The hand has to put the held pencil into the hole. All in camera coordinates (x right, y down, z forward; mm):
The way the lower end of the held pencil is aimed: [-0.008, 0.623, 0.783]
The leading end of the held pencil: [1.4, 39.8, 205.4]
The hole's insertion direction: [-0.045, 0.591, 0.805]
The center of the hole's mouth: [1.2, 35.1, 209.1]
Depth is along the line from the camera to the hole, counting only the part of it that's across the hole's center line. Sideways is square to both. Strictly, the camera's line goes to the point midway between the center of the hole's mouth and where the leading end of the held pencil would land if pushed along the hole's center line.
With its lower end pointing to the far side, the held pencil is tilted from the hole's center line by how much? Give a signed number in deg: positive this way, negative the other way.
-2
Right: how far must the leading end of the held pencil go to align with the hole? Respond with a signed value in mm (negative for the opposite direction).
-0.8
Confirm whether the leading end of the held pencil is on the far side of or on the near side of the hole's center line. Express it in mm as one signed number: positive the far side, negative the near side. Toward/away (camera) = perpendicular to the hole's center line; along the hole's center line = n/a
-6.0
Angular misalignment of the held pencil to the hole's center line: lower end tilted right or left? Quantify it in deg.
Right, 2°
